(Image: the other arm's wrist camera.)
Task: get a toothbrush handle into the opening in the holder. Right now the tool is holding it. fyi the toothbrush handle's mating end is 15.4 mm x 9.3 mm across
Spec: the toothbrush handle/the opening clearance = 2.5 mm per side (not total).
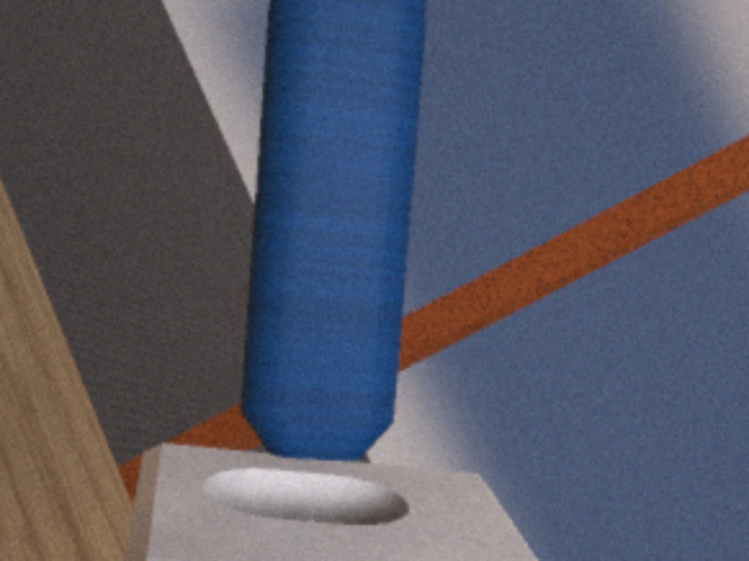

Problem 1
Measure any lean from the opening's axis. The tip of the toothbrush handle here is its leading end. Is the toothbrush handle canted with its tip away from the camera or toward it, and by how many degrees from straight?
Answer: Tip toward the camera, 9.1°

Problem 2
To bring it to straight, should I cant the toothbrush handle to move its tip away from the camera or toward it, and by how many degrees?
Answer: Tip away from the camera, 9.1°

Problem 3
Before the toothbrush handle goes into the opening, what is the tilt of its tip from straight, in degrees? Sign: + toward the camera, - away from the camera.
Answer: +9.1°

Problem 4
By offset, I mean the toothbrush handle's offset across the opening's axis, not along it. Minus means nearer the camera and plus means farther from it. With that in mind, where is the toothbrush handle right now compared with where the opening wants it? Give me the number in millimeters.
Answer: +3 mm

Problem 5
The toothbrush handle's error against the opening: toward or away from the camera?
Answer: Away

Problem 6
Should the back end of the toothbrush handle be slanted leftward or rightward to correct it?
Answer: It should be slanted rightward.
